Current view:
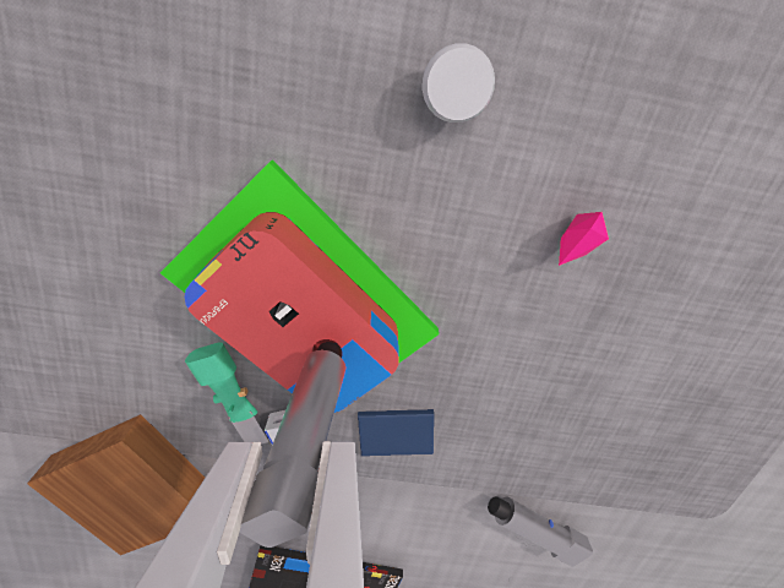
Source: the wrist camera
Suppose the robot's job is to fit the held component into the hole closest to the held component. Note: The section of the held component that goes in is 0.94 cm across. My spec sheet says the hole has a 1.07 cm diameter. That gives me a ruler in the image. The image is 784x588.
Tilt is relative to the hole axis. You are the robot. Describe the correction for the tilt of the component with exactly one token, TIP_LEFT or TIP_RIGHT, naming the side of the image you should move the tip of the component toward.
TIP_LEFT
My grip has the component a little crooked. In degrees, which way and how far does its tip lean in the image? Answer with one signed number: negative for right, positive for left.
-5°
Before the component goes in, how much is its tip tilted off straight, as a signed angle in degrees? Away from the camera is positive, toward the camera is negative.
-8°
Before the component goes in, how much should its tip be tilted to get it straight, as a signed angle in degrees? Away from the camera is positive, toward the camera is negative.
+8°
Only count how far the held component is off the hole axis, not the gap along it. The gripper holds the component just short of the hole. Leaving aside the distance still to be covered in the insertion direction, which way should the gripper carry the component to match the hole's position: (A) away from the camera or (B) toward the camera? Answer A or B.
A
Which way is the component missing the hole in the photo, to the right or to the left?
It's missing it to the right.
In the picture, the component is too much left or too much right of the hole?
Too much right
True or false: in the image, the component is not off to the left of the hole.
True
